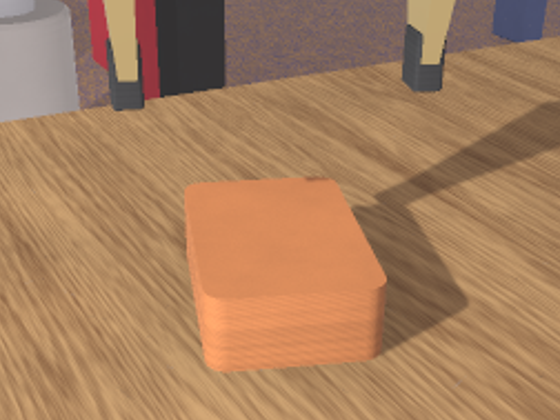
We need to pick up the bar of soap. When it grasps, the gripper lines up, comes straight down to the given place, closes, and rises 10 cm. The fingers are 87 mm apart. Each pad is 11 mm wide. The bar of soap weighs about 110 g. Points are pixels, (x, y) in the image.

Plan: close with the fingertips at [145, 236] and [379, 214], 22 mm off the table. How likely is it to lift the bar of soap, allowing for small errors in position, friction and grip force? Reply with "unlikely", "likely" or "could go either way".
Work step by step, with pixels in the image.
Way in: clear.
The fingers overlap it by 4 mm from their tips.
Width at the pads: 59 mm
Once gripped, the pads press on it head-on.
Weight: about 110 g
Center of mass: [276, 264], 14 mm horizontally from the middle of where it's gripped
The pads can hold that.
Answer: likely
